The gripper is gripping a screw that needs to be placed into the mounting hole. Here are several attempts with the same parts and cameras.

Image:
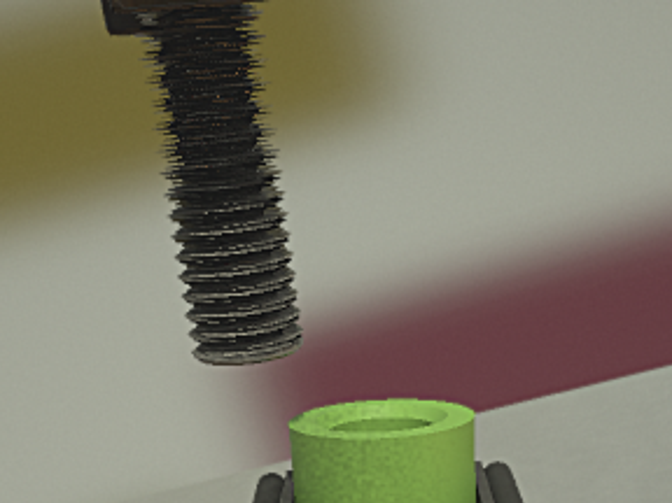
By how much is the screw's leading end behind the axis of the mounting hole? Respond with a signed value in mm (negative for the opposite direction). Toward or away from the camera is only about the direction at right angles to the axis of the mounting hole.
-3

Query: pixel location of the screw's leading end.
x=249, y=351

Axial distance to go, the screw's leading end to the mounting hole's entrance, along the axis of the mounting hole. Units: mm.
8 mm

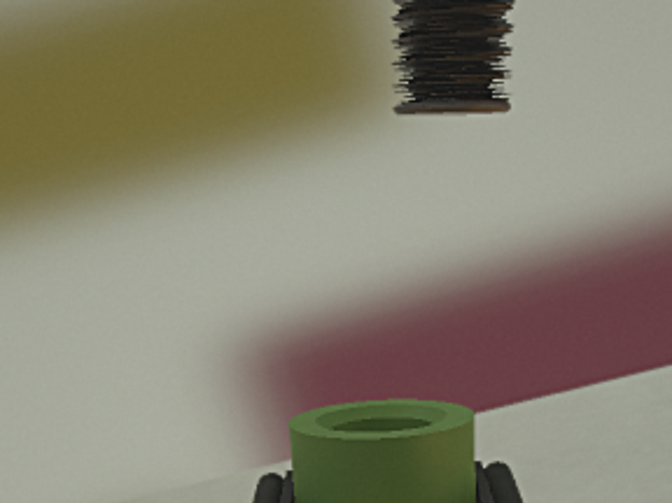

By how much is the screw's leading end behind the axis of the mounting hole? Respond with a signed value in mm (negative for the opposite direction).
-1

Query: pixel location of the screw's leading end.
x=451, y=113

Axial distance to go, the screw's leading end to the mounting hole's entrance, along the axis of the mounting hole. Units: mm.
30 mm

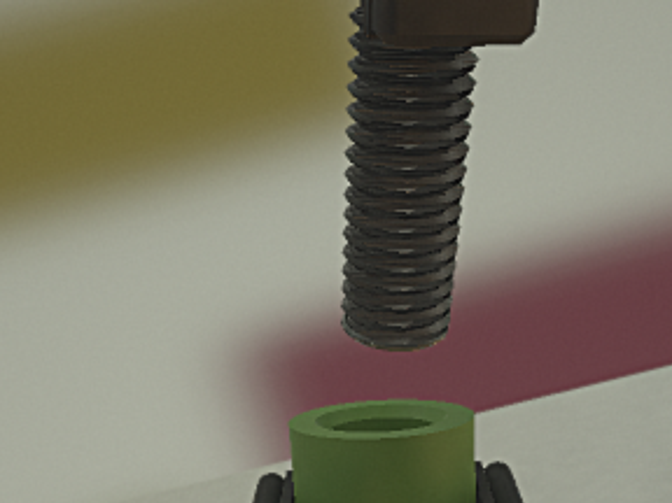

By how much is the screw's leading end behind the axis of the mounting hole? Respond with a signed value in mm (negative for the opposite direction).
0

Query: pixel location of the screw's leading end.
x=395, y=327

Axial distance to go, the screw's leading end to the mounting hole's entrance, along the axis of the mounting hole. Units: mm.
10 mm
